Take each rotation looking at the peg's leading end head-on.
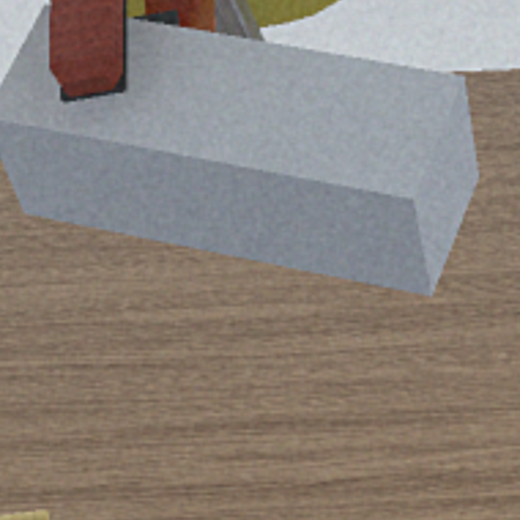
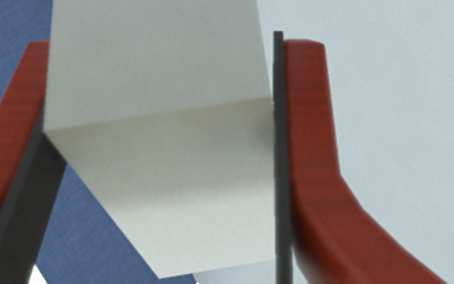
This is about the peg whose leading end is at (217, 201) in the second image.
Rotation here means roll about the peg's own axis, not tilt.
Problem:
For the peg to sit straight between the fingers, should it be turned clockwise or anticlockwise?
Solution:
anticlockwise

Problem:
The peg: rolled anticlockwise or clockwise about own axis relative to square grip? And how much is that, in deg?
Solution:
8 degrees clockwise

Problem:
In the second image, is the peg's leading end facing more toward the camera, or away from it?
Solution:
away
